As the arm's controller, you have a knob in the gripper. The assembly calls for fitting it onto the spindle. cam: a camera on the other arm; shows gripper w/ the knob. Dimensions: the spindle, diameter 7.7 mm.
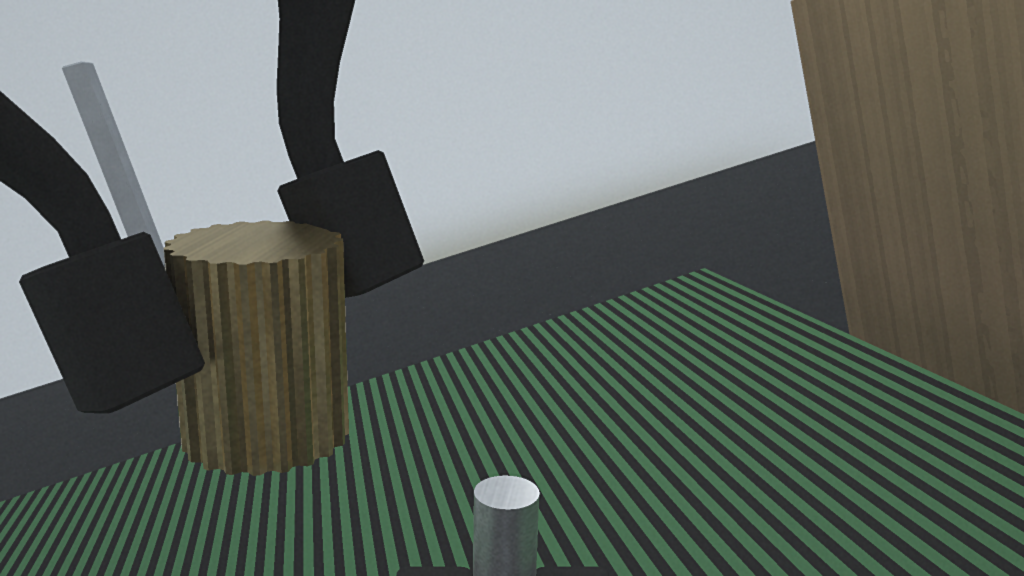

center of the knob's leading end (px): (267, 435)
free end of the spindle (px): (506, 491)
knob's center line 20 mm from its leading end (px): (257, 272)
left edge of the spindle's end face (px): (474, 493)
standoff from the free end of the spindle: 5.5 mm
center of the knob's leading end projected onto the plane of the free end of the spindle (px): (269, 477)
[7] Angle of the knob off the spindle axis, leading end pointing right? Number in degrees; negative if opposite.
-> 0
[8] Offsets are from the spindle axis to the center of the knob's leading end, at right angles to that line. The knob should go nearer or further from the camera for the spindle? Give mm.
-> Nearer, 6.0 mm.
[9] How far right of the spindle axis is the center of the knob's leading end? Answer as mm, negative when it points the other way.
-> -27.8
